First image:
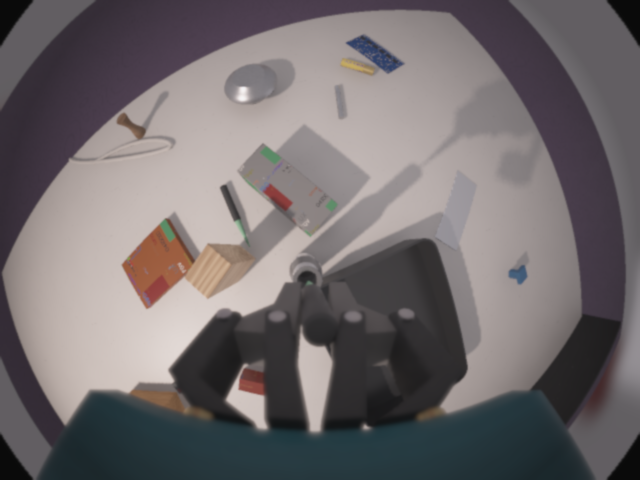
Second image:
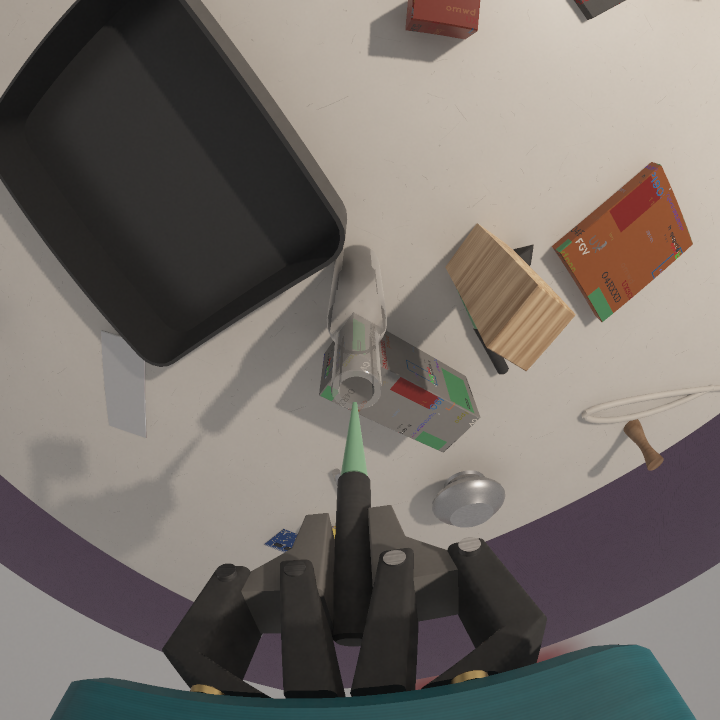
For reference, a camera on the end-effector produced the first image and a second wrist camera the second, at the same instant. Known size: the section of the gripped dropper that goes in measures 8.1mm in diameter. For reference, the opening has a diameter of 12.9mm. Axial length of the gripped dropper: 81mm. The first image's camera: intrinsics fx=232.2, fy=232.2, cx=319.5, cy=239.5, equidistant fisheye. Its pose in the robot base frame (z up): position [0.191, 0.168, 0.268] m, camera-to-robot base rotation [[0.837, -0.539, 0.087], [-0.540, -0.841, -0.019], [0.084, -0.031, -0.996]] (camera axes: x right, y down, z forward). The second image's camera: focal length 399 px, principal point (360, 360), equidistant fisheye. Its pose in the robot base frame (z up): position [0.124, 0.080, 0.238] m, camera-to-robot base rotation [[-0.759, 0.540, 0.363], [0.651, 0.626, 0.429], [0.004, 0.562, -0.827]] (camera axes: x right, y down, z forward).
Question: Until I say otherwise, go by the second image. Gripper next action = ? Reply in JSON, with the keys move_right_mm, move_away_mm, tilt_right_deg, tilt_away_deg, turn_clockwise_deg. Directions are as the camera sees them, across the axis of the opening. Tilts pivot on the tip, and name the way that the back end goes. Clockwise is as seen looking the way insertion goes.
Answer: {"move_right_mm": 0.6, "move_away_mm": -0.1, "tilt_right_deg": 0, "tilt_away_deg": 0, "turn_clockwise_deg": 0}
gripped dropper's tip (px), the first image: (308, 282)
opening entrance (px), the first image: (307, 280)
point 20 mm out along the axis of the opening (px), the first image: (308, 286)
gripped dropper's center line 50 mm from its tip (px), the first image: (313, 302)
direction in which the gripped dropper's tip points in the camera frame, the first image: [-0.08, 0.03, 1.00]
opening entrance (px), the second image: (356, 390)
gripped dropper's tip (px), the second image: (354, 403)
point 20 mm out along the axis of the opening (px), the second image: (356, 429)
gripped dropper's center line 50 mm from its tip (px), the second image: (353, 527)
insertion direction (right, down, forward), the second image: [0.00, -0.56, 0.83]
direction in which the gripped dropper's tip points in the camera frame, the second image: [0.00, -0.56, 0.83]
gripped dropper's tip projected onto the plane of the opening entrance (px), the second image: (354, 391)
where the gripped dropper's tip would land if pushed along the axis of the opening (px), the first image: (308, 280)
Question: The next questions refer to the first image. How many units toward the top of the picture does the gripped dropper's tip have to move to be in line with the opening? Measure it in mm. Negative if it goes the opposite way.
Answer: -0.1
